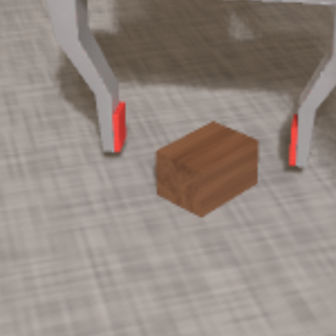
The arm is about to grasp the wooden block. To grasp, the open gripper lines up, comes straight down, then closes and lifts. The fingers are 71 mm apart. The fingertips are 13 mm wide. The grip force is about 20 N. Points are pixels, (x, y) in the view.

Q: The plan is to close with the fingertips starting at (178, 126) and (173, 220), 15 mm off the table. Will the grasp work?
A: No
